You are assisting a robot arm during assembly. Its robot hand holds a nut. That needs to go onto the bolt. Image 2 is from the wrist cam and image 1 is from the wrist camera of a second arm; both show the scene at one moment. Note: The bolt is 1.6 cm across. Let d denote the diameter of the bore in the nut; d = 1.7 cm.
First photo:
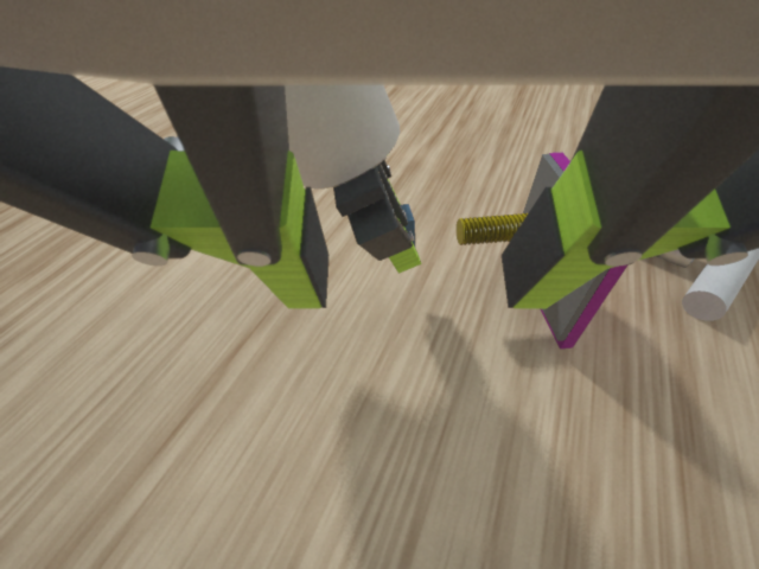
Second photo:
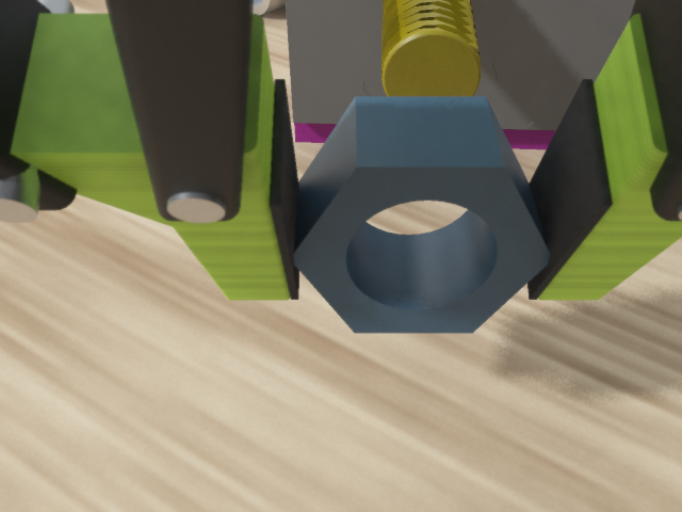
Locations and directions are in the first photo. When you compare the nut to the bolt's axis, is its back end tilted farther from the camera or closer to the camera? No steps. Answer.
closer
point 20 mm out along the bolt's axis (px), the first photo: (424, 234)
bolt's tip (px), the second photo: (431, 78)
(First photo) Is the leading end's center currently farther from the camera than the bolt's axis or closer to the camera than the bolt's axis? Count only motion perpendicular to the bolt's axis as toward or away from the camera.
farther
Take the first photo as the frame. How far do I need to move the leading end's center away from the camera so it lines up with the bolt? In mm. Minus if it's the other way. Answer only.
-2
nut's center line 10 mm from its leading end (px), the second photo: (418, 237)
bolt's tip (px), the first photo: (459, 232)
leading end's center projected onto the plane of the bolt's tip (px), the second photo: (410, 71)
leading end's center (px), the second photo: (412, 184)
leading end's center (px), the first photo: (410, 230)
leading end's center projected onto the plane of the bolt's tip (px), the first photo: (458, 226)
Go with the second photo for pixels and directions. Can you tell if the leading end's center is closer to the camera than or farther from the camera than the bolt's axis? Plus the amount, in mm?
closer, 2 mm
